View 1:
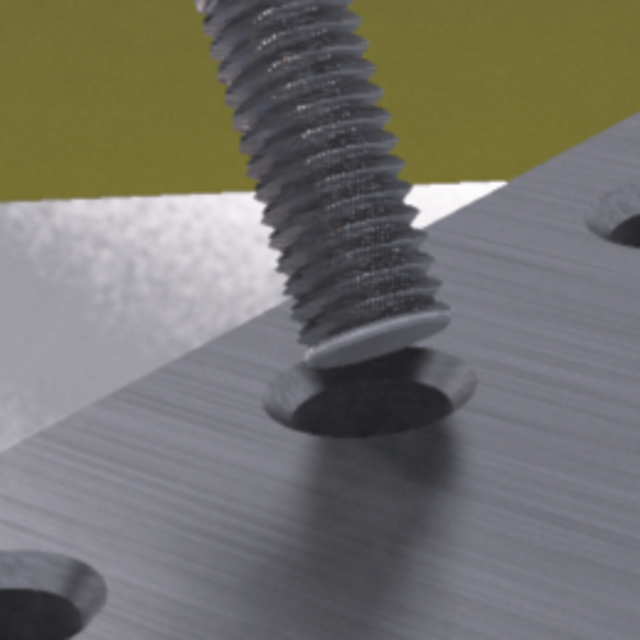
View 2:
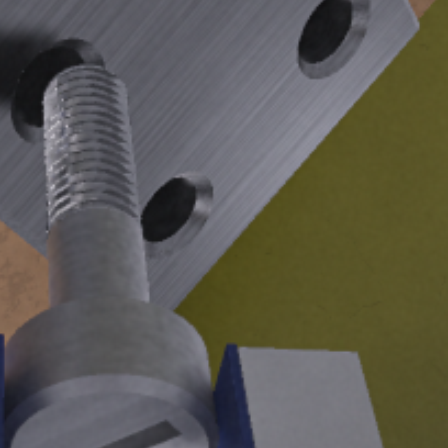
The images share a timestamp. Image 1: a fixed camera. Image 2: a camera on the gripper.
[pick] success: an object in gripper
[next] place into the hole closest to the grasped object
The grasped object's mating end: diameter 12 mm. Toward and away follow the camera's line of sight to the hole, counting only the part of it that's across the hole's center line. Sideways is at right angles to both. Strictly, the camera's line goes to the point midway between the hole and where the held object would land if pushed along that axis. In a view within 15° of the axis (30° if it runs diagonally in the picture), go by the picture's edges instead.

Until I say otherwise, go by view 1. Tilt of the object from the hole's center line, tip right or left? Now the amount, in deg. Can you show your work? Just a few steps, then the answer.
Tip at [379, 344]
20 mm back along its center line: [303, 94]
If it were straight, that would be at [355, 92]
The difference has a component of 52.9 px left
At about 13.52 px/mm, that's 52.9 / 13.52 = 3.9 mm
Its tail end leans asin(3.9 / 20) = 11° that way, so its tip points right
=> 11 degrees right

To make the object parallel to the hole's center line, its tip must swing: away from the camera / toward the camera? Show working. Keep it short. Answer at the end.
If it were straight, the object would be seen about 66° from end-on
It's seen about 98° from end-on
Its tail end leans 98 - 66 = 32° away from the camera, so its tip points toward the camera
=> Away

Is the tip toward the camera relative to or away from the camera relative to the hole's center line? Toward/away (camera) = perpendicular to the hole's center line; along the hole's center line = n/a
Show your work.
View 1: tip at [379, 344], hole at [369, 390]
View 2: tip at [85, 97], hole at [58, 93]
Let g be the gap along the axis, d the offset away from view 1's camera, and s the offset to the right in view 1
s ≈ 1.1 mm
In view 1 it looks 3.3 mm out along the axis: 0.91 g + 0.42 d = 3.3
In view 2 it looks 3.3 mm out along the axis: 0.71 g - 0.57 d - 0.41 s = 3.3
Solving: g = 4.2 mm, d = -1.3 mm
=> Toward

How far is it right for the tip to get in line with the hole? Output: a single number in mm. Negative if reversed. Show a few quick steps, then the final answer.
Tip at [379, 344], hole at [369, 390]
Gap along the axis ≈ 4.3 mm
Pushed straight in, it lands at [384, 395]
Its miss has a component of 14.7 px right
Scale that way ≈ 13.16 px/mm
Offset = 14.7 / 13.16 = 1.1 mm
=> -1.1
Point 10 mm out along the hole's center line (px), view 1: [357, 269]
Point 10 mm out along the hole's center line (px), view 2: [101, 123]
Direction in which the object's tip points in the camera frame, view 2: [0.01, -0.70, 0.72]
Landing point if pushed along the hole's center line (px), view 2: [67, 84]
